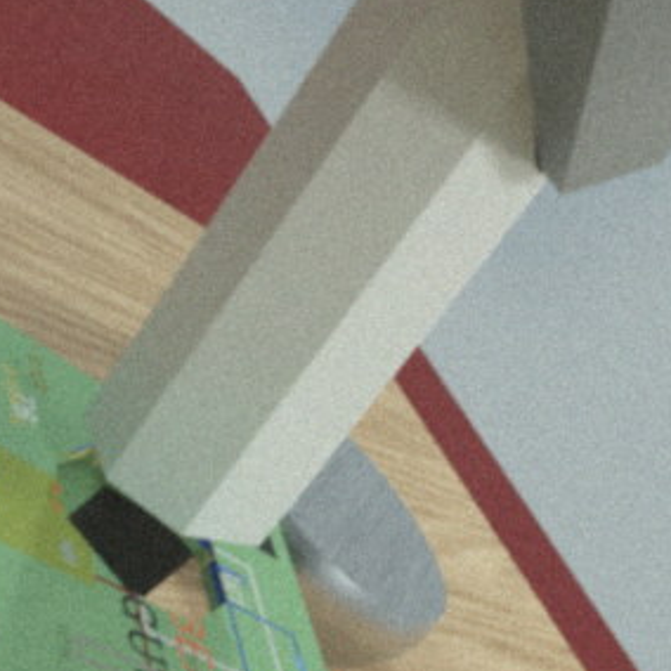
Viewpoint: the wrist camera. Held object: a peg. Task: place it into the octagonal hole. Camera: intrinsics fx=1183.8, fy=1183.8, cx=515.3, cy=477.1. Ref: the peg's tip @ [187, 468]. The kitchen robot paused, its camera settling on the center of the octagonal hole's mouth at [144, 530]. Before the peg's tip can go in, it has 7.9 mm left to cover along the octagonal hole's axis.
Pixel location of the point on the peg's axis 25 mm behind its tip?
[302, 309]
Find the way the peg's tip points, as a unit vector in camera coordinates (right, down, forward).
[-0.61, 0.69, 0.39]
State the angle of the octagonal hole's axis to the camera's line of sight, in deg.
64
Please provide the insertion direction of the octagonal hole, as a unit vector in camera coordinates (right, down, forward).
[-0.77, 0.61, 0.19]
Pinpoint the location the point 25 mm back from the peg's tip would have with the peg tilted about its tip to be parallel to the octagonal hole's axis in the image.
[345, 333]
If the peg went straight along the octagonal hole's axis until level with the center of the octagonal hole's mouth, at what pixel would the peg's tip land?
[139, 508]
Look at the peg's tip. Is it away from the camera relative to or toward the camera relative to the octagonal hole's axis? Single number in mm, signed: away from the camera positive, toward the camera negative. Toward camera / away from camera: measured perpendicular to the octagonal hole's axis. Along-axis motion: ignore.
3
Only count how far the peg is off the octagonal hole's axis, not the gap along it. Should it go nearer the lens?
Yes
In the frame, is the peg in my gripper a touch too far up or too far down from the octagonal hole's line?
up
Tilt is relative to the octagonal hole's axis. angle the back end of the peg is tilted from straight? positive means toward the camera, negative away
+10°
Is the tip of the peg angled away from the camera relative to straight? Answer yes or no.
yes
